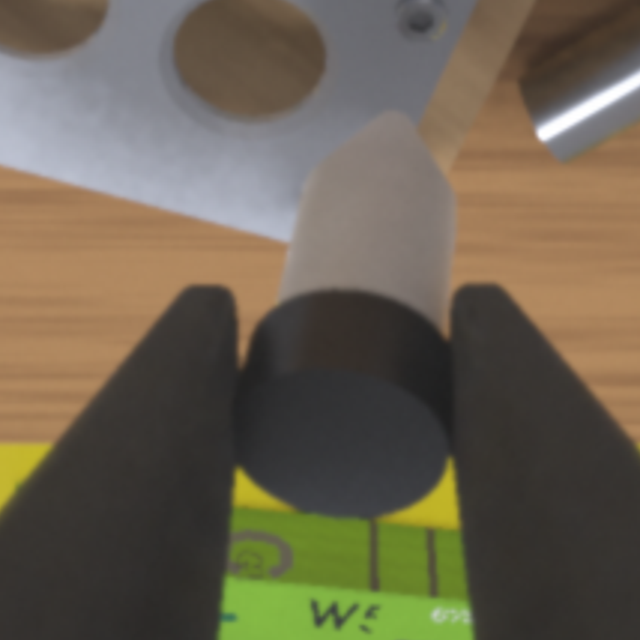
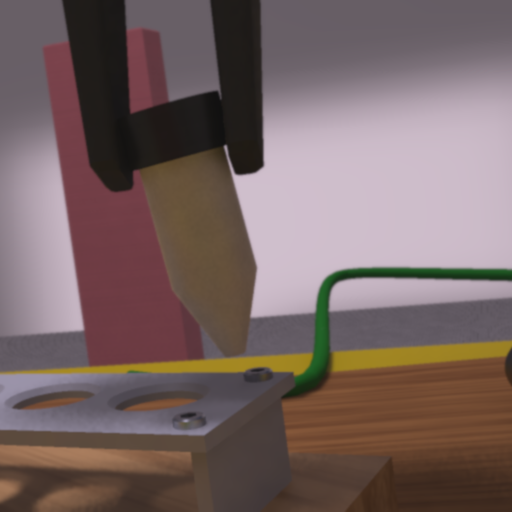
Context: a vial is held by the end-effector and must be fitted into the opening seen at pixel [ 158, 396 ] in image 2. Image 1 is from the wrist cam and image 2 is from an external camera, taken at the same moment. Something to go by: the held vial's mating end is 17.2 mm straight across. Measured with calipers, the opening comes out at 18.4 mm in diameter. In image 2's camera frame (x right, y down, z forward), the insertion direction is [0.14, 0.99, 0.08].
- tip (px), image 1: (393, 126)
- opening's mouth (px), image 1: (249, 66)
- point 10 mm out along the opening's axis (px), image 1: (245, 115)
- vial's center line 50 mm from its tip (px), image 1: (338, 444)
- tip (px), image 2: (235, 353)
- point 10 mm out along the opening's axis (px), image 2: (151, 348)
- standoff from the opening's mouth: 7.8 mm
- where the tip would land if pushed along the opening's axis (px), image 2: (240, 392)
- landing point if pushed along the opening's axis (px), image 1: (391, 87)

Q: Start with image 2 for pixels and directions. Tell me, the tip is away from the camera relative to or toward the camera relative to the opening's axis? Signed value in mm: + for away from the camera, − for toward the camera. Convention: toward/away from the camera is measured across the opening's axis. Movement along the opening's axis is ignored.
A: -5.3

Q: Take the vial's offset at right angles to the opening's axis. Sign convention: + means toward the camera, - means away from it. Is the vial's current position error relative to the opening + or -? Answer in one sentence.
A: The error is +.

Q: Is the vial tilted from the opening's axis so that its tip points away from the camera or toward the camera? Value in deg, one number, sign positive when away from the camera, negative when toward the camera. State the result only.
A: -1

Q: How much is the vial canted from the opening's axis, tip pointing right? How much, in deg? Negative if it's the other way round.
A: +7

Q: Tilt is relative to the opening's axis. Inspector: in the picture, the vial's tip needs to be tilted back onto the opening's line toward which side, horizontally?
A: Left

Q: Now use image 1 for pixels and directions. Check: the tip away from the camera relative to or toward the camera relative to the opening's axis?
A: away

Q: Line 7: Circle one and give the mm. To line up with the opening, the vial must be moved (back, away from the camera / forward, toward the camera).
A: Forward, toward the camera, 2.5 mm
